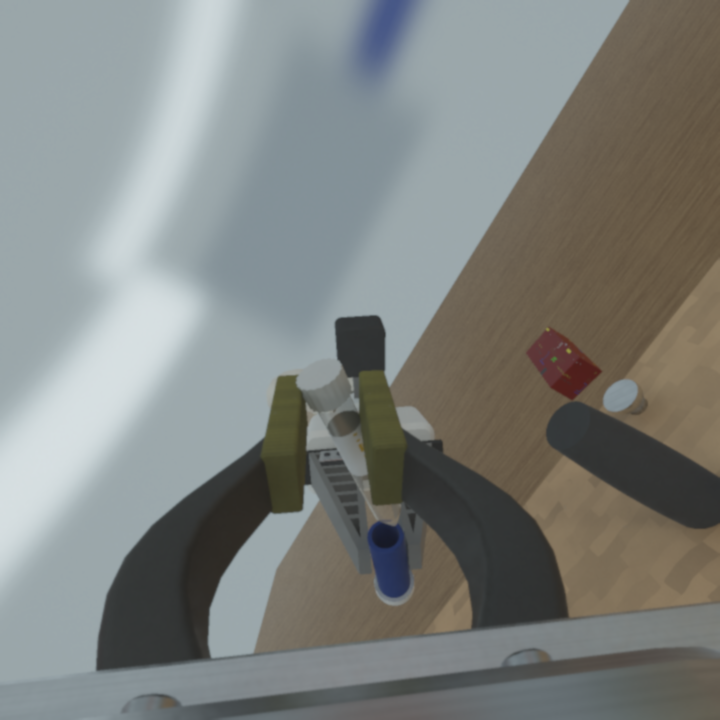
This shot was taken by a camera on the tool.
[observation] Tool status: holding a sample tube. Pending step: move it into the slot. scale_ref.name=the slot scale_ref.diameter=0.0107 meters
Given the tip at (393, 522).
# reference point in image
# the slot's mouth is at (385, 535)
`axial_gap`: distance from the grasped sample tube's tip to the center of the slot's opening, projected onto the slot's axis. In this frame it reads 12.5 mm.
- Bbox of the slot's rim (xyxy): [371, 522, 399, 548]
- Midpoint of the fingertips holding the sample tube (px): (332, 398)
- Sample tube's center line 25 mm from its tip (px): (372, 480)
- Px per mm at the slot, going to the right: 2.6
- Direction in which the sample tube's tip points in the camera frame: [0.32, 0.78, 0.54]
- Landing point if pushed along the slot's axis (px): (397, 543)

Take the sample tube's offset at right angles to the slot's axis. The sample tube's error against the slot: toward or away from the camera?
Toward

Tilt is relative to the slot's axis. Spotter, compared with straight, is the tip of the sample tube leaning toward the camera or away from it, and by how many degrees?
Away from the camera, 3°

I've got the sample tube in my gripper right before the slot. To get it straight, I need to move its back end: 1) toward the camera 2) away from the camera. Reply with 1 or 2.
2

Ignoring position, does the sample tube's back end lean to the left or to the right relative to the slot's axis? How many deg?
Left, 10 deg

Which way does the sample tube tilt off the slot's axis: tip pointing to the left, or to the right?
Right
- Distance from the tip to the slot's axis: 5.7 mm
